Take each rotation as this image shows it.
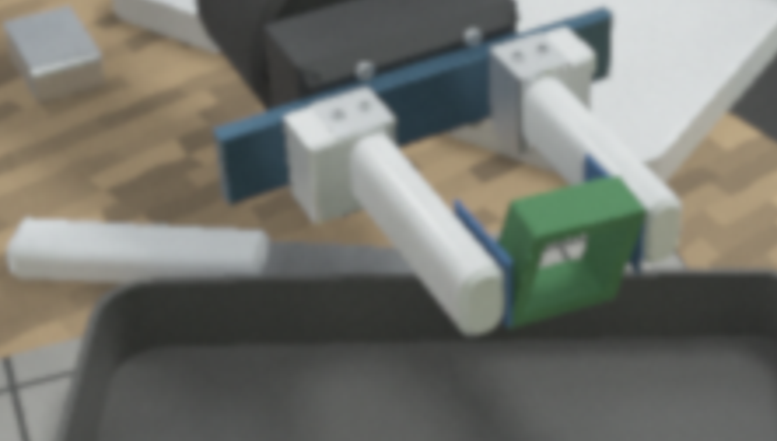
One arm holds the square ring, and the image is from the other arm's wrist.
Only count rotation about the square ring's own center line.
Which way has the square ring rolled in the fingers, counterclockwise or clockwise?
clockwise
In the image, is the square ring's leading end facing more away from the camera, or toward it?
toward
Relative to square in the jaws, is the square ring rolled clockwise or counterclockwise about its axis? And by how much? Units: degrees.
clockwise, 9°
